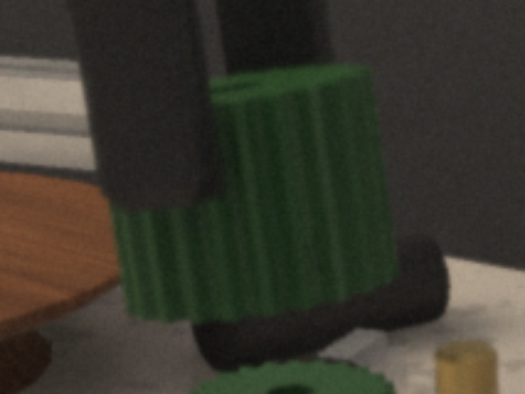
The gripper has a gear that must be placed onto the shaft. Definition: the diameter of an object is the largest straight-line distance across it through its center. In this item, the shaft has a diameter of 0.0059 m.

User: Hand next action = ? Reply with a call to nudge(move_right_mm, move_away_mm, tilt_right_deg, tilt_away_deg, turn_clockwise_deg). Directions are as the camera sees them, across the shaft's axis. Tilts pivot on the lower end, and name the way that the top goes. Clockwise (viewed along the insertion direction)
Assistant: nudge(19.3, -15.9, 5, -5, 0)

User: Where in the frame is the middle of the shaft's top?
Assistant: (465, 347)

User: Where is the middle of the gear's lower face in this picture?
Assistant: (262, 290)

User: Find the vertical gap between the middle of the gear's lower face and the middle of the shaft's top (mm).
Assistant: 2 mm

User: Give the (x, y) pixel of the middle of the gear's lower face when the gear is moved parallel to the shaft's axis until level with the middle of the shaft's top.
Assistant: (263, 309)
